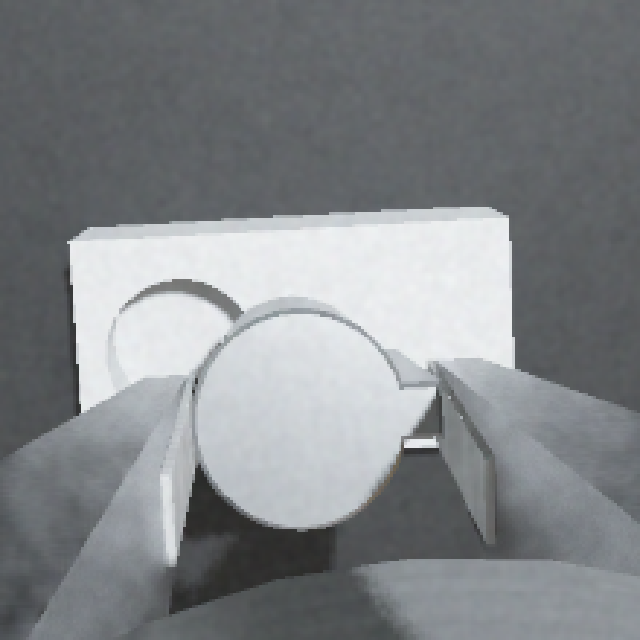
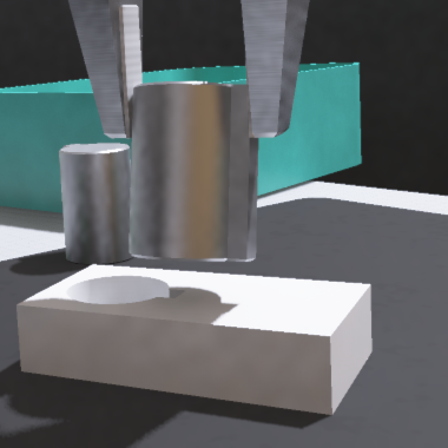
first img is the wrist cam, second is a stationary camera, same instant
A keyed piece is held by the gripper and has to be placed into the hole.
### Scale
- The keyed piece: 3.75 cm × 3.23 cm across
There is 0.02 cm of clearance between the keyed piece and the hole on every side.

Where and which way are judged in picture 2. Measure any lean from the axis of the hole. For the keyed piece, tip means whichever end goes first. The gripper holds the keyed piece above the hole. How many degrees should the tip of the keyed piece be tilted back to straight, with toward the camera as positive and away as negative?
-9°
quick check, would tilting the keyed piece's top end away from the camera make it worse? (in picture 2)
yes
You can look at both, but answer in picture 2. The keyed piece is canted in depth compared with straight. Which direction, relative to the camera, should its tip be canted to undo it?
Away from the camera
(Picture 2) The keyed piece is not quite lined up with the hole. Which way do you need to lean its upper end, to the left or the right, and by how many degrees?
To the left, 5°
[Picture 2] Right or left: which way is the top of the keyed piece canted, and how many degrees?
Right, 5 degrees
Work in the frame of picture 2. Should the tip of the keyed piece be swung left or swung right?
It should be swung right.
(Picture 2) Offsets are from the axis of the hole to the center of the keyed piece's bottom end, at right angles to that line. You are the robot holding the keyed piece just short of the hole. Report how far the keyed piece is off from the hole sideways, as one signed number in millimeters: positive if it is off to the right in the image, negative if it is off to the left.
+20 mm
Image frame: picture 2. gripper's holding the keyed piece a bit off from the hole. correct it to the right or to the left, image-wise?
to the left
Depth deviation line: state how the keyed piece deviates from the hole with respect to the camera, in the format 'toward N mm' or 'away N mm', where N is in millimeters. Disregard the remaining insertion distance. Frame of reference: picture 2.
toward 12 mm
